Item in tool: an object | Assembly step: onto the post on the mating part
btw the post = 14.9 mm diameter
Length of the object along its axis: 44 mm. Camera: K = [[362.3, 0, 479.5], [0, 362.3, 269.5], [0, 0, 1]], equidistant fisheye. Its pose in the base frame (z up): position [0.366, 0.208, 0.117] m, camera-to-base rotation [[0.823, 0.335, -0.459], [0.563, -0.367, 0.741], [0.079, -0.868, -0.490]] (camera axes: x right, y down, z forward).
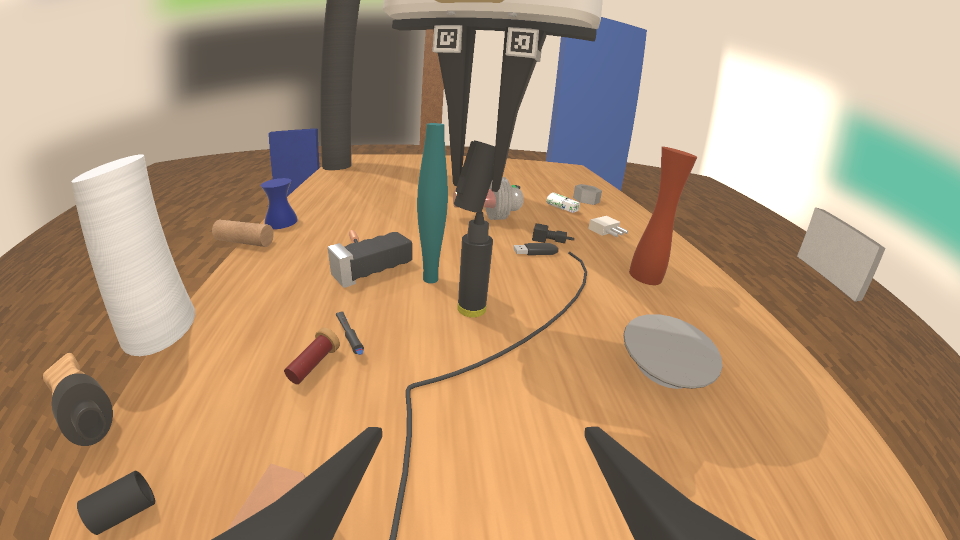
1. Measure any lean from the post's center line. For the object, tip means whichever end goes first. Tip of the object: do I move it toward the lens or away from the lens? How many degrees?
Away from the lens, 11°

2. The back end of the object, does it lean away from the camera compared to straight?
Yes

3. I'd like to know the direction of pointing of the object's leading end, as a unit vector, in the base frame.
[-0.08, -0.29, -0.95]

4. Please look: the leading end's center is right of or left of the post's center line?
left

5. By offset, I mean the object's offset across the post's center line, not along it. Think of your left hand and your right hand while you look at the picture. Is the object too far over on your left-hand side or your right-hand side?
It's too far over on the left-hand side.

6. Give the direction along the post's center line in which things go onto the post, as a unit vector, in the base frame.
[0.00, 0.00, -1.00]

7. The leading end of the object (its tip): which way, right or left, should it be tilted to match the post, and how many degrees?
Right, 13°

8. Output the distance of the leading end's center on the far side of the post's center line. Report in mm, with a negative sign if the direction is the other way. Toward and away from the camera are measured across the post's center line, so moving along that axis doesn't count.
-2.1

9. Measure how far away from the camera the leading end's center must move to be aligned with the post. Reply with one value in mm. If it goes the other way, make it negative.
2.1

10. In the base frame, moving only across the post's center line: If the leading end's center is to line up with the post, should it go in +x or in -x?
+x
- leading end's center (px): (467, 208)
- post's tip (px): (479, 212)
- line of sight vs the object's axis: 81°
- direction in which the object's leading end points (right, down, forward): [-0.31, 0.91, 0.30]
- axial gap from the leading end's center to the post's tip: 2.9 mm
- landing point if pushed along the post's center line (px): (467, 212)
